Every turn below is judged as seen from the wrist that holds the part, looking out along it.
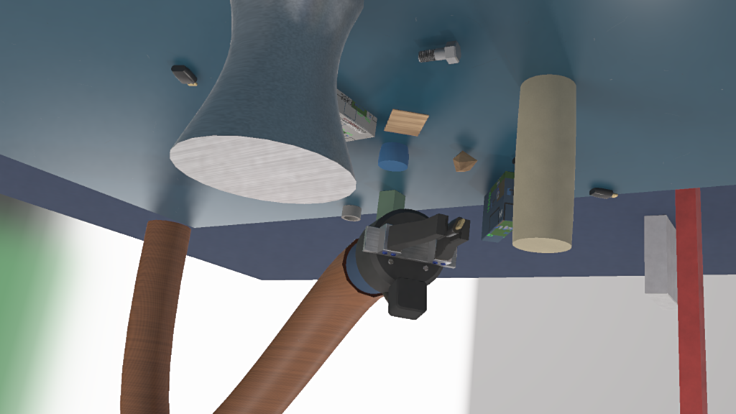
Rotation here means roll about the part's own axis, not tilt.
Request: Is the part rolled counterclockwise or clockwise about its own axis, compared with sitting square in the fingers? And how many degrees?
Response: Counterclockwise, 21°
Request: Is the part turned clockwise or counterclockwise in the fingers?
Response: Counterclockwise
